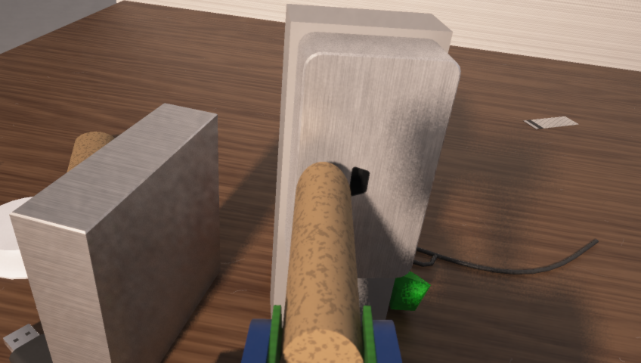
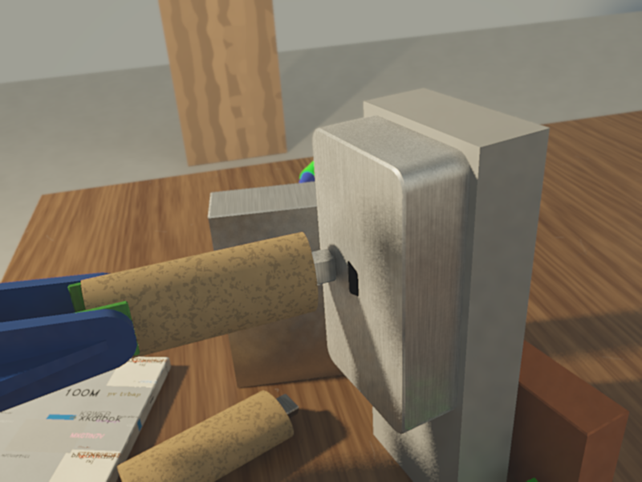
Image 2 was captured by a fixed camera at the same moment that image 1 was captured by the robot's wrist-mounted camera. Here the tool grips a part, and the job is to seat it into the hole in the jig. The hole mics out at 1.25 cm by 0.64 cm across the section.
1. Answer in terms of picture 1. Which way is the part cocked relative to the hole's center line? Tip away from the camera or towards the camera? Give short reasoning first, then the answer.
Tip at [323, 184]
50 mm back along its center line: [322, 279]
If it were straight, that would be at [345, 282]
The difference has a component of 7.3 px towards the camera
At about 2.61 px/mm, that's 7.3 / 2.61 = 2.8 mm
Its tail end leans asin(2.8 / 50) = 3° that way, so its tip points away from the camera
=> away
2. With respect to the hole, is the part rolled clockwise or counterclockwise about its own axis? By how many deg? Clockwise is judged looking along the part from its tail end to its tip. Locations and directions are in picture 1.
7° counterclockwise
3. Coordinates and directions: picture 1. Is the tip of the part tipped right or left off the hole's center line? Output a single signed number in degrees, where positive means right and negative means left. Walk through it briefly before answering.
Tip at [323, 184]
50 mm back along its center line: [322, 279]
If it were straight, that would be at [345, 282]
The difference has a component of 21.0 px left
At about 3.59 px/mm, that's 21.0 / 3.59 = 5.8 mm
Its tail end leans asin(5.8 / 50) = 7° that way, so its tip points right
=> +7
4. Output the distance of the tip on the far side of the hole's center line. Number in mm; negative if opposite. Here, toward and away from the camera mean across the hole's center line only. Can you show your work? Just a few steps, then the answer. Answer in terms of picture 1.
Picture 1: tip at [323, 184], hole at [359, 182]
Picture 2: tip at [332, 266], hole at [353, 280]
Let g be the gap along the axis, d the offset away from picture 1's camera, and s the offset to the right in picture 1
s ≈ -12.8 mm
In picture 1 it looks -3.3 mm out along the axis: 0.57 g + 0.82 d + 0.05 s = -3.3
In picture 2 it looks 5.3 mm out along the axis: 0.91 g + 0.12 d - 0.4 s = 5.3
Solving: g = 0.7 mm, d = -3.7 mm
=> -3.7
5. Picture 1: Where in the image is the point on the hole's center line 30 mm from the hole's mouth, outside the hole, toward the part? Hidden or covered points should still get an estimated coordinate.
[376, 233]
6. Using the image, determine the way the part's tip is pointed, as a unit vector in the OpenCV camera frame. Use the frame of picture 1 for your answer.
[0.01, -0.52, 0.85]
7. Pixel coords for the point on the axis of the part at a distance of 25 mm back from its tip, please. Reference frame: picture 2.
[263, 282]
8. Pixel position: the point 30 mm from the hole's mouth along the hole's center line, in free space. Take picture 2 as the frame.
[271, 309]
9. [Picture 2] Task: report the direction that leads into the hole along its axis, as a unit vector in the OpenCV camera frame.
[0.88, -0.28, 0.38]
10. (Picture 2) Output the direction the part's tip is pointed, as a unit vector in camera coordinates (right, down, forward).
[0.94, -0.21, 0.28]
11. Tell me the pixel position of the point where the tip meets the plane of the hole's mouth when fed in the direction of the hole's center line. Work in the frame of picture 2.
[333, 265]
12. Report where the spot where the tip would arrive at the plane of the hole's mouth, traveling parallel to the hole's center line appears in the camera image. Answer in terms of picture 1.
[323, 183]
